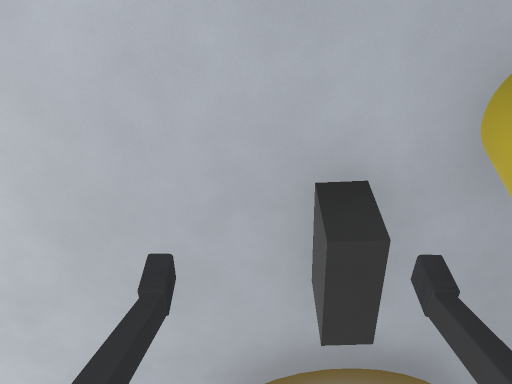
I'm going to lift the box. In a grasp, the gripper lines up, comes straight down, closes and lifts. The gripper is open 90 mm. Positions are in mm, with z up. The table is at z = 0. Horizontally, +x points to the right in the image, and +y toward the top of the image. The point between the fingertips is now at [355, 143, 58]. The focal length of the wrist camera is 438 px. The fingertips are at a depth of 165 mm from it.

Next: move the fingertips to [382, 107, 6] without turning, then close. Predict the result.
It's held firmly, and lifts cleanly.
